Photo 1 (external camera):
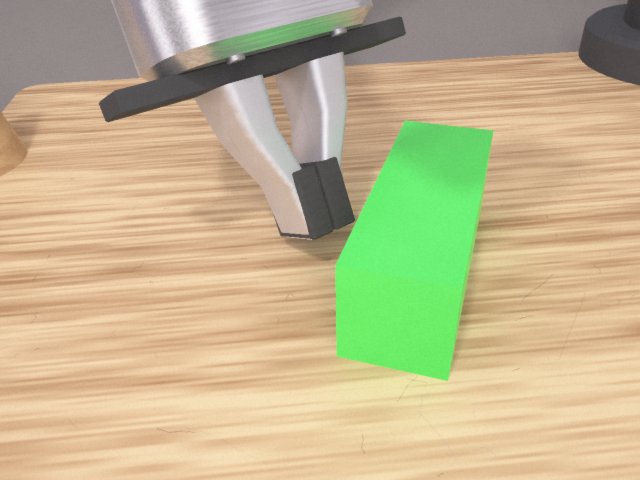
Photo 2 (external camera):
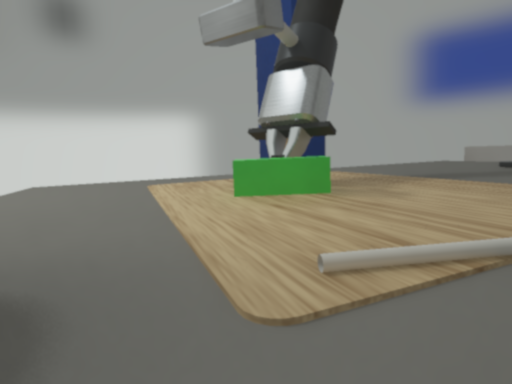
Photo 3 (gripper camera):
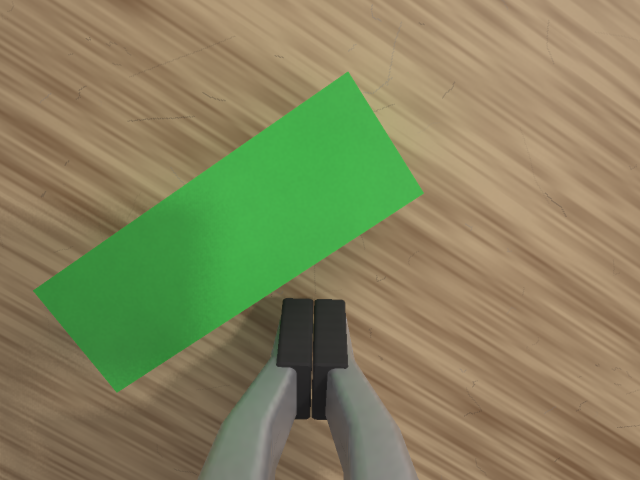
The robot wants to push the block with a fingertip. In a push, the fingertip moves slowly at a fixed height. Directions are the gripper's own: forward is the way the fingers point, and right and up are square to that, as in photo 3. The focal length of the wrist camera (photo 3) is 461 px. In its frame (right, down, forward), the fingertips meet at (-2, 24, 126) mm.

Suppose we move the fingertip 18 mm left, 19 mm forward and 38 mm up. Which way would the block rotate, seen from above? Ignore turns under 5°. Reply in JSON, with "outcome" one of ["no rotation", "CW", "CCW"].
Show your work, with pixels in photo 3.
The push goes from (313, 327) to (245, 165).
In photo 3, it goes mostly up.
The center of mass is at (237, 230). Projected to the push's height, it's at (240, 226).
The push's line passes right of the center of mass.
Pushing up, right of the center of mass, turns it counterclockwise.
Answer: {"outcome": "CCW"}
